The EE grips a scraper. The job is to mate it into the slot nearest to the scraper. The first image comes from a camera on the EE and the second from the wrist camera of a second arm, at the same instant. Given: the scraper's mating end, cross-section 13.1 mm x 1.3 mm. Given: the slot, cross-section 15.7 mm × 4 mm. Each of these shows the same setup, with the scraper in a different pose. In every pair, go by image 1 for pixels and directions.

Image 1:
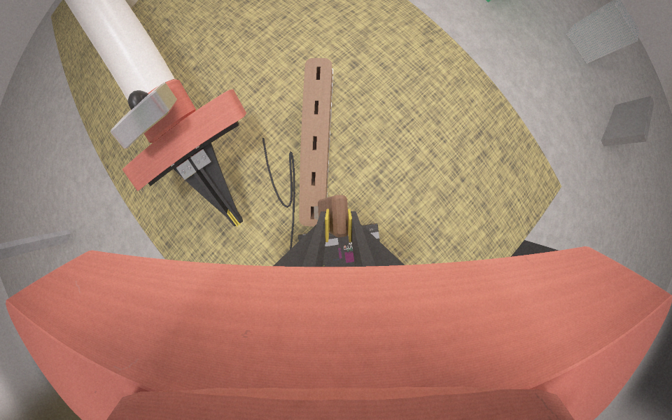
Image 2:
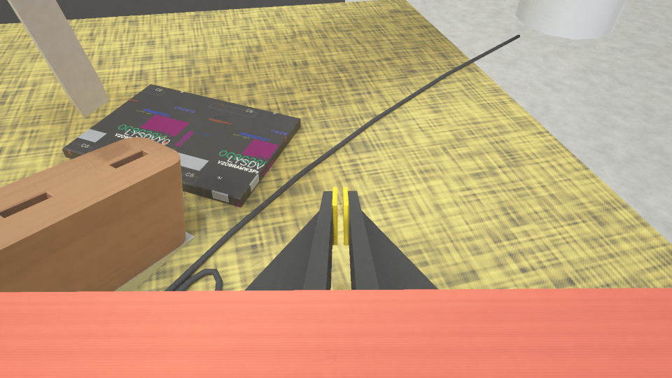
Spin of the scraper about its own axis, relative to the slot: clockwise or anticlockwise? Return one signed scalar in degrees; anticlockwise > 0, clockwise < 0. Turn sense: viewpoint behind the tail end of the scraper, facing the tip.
5

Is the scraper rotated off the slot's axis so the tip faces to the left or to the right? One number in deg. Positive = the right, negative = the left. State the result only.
-6

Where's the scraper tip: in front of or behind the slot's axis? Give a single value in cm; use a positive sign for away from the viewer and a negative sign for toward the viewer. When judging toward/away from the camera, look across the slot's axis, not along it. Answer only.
-0.8

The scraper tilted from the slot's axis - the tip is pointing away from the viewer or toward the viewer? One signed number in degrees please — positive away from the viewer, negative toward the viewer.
18

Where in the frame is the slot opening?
(312, 213)

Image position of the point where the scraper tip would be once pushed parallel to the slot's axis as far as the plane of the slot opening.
(316, 207)

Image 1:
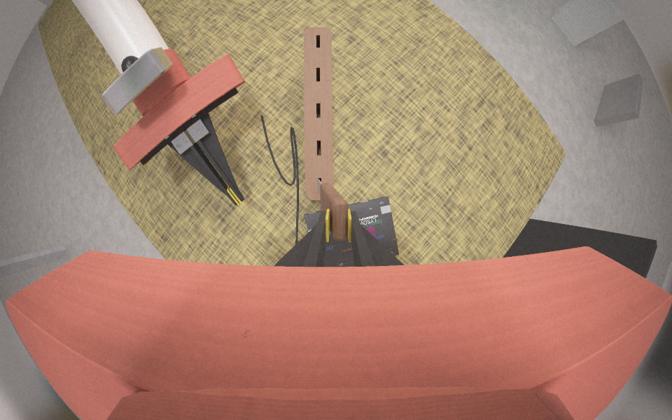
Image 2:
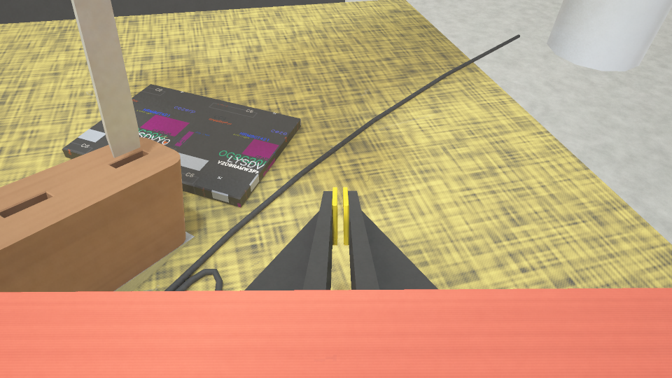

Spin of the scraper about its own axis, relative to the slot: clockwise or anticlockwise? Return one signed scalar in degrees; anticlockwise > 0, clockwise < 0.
0

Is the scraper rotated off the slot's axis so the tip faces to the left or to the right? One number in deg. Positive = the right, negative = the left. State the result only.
-8

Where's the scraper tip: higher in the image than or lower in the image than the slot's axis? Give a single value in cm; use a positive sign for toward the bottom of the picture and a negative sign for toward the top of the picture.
-0.2

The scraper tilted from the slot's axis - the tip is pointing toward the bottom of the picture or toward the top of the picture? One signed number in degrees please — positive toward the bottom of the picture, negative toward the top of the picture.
0

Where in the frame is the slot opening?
(319, 185)

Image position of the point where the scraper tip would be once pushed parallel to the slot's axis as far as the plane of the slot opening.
(317, 183)

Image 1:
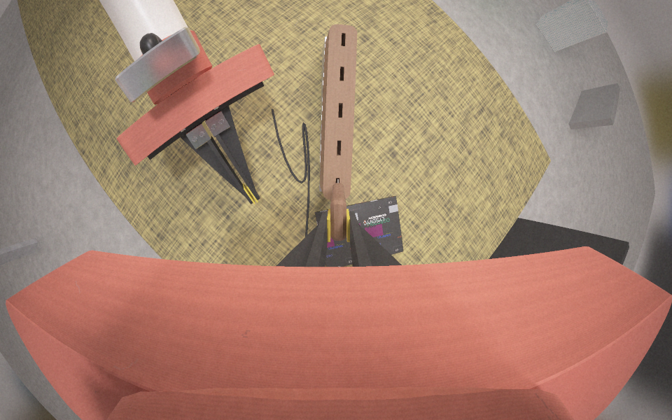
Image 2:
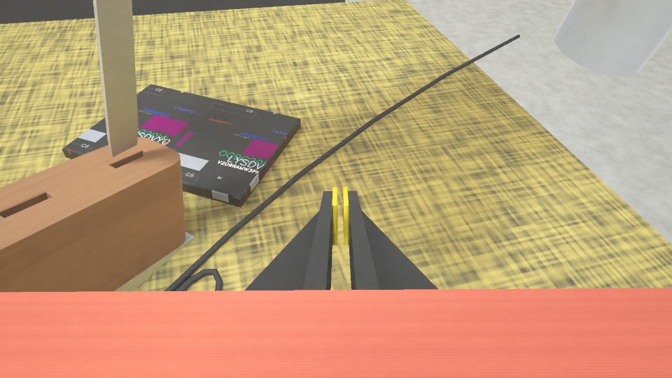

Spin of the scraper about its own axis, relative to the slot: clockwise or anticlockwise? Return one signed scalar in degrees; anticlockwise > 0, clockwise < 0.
3

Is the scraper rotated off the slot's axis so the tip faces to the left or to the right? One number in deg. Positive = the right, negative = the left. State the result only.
9

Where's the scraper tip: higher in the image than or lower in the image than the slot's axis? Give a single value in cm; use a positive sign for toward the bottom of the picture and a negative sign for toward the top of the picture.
-0.2

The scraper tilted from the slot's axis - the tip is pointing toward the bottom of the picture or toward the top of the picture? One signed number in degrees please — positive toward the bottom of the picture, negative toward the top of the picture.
3

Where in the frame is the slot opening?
(337, 185)

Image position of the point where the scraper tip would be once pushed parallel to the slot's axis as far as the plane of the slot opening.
(337, 183)

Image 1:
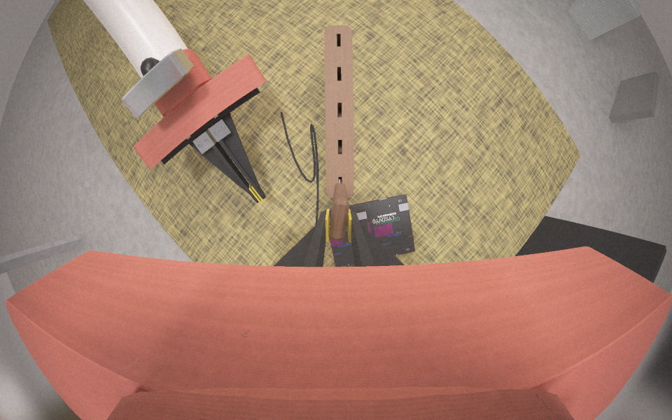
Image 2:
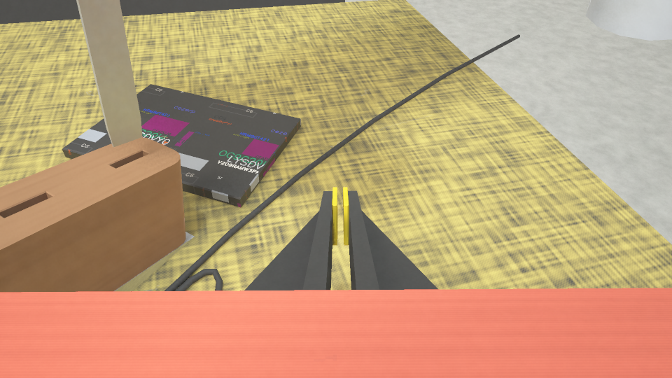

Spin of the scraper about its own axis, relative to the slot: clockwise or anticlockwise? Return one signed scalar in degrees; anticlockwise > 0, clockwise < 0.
-9

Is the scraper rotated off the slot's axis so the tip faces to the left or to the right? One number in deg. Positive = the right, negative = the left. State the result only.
-1

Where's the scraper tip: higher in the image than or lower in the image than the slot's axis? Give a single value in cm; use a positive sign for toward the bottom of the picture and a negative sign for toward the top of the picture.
-0.1

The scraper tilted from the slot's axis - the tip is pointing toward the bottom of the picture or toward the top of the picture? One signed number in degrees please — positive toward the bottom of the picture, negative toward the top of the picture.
3

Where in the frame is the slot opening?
(340, 184)

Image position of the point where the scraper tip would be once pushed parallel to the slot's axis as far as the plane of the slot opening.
(338, 183)

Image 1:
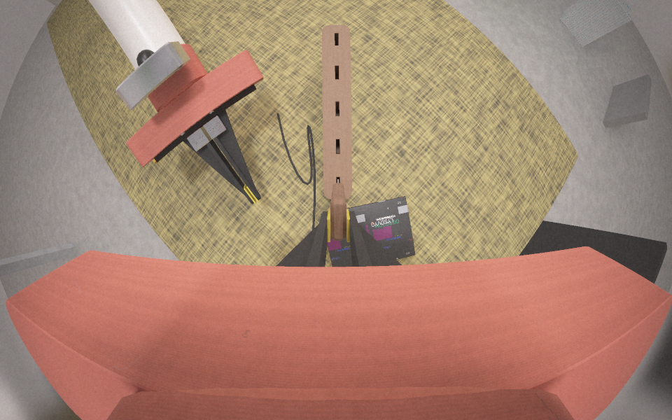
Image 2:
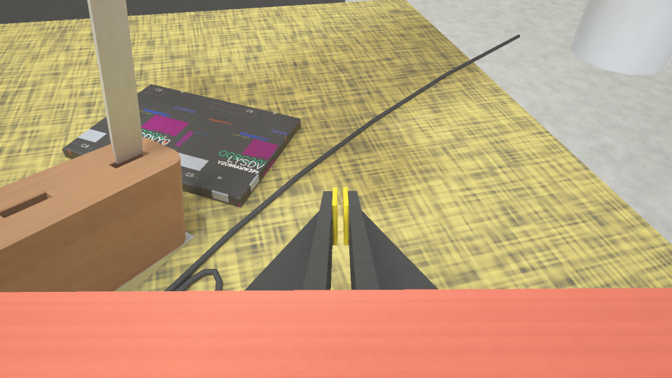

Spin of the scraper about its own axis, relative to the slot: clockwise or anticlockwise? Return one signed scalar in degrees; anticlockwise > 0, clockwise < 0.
0

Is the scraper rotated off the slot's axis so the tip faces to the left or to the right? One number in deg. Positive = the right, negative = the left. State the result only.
0

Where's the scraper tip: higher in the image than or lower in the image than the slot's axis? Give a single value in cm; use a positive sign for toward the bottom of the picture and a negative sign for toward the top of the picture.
0.0

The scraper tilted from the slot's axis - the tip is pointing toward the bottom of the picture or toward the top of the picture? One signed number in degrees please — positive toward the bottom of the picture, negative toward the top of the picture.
0

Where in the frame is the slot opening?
(338, 184)

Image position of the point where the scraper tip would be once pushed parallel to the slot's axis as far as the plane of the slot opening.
(338, 184)

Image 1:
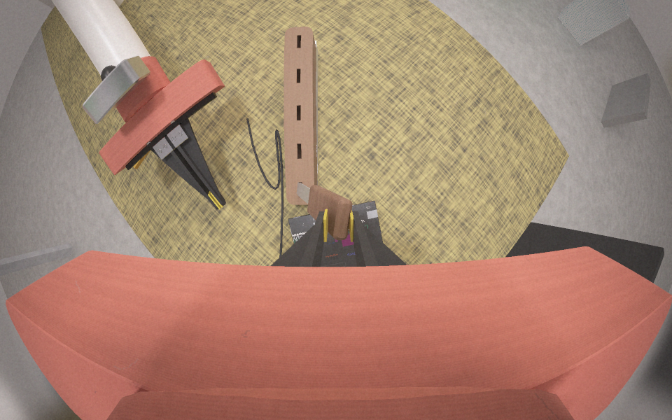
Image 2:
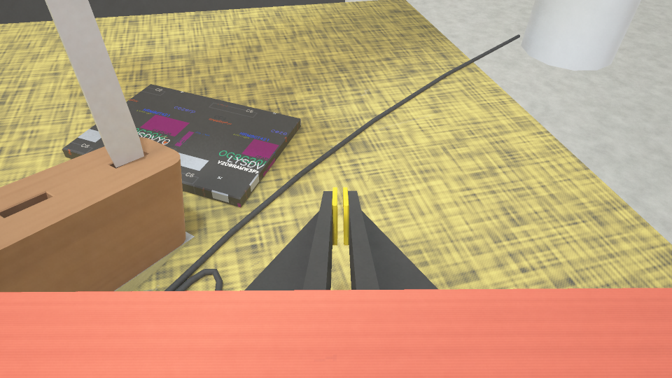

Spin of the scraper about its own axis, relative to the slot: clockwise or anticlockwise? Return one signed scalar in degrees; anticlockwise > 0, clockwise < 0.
-10

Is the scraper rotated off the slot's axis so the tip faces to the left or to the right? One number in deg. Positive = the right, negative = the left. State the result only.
-19

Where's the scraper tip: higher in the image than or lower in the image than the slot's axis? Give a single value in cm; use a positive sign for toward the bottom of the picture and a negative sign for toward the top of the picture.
-0.2

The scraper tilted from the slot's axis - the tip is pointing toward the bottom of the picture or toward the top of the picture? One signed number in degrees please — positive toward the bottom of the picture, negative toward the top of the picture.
1

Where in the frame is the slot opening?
(300, 189)

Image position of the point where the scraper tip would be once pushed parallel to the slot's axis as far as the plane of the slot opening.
(297, 187)
